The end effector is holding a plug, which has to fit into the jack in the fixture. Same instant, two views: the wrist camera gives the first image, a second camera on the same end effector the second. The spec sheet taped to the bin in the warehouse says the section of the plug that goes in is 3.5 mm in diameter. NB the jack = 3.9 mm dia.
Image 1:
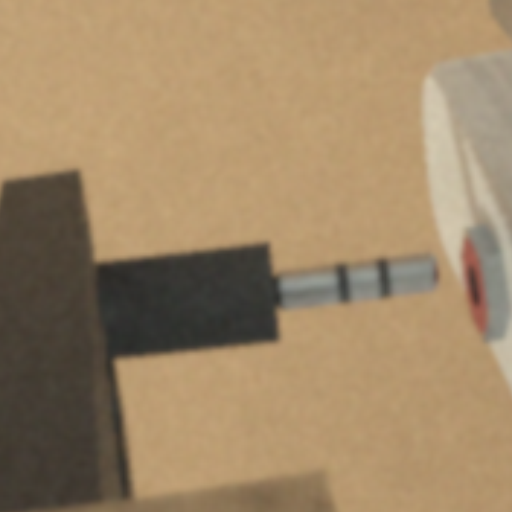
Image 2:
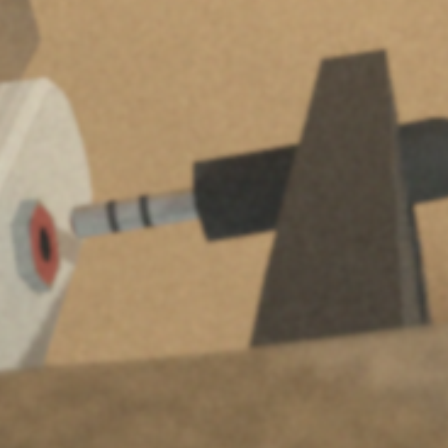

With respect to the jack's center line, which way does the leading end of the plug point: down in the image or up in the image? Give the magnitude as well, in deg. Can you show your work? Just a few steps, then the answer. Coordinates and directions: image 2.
Leading end at [72, 223]
30 mm back along its center line: [352, 175]
If it were straight, that would be at [353, 188]
The difference has a component of 13.4 px up in the image
At about 9.68 px/mm, that's 13.4 / 9.68 = 1.4 mm
Its back end leans asin(1.4 / 30) = 3° that way, so its leading end points down in the image
Answer: Down, 3°

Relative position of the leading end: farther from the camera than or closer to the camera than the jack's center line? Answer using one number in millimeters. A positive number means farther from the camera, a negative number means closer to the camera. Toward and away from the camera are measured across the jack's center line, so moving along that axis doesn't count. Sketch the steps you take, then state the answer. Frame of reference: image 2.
Image 2: leading end at [72, 223], jack at [44, 244]
Image 1: leading end at [437, 270], jack at [474, 285]
Let g be the gap along the axis, d the offset away from image 2's camera, and s the offset downward in image 2
s ≈ -2.0 mm
In image 2 it looks 3.2 mm out along the axis: 0.94 g + 0.34 d = 3.2
In image 1 it looks -1.9 mm across the axis (down is positive): -0.91 d - 0.41 s = -1.9
Solving: g = 2.3 mm, d = 3.0 mm
Answer: 3.0

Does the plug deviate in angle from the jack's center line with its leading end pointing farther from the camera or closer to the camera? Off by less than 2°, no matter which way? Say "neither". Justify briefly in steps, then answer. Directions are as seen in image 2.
If it were straight, the plug would be seen about 72° from end-on
It's seen about 76° from end-on
Its back end leans 76 - 72 = 4° farther from the camera, so its leading end points closer to the camera
Answer: Closer

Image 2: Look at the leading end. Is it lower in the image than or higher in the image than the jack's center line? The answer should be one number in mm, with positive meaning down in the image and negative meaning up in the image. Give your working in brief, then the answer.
Leading end at [72, 223], jack at [44, 244]
Gap along the axis ≈ 2.4 mm
Pushed straight in, it lands at [51, 225]
Its miss has a component of 18.8 px up in the image
Scale that way ≈ 9.48 px/mm
Offset = 18.8 / 9.48 = 2.0 mm
Answer: -2.0

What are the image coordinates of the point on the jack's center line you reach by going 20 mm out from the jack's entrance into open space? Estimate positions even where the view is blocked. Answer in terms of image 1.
[239, 327]

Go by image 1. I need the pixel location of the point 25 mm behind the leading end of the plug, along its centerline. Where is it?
[147, 306]

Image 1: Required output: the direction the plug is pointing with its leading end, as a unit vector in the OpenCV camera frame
[0.98, -0.13, -0.13]

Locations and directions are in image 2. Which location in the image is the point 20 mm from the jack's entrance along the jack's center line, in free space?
[231, 224]

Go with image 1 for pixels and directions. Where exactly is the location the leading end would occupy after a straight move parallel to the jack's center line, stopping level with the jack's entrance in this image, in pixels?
[464, 265]

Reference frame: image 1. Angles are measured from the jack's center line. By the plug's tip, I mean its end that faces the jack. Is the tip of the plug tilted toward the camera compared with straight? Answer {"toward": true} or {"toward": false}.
{"toward": true}
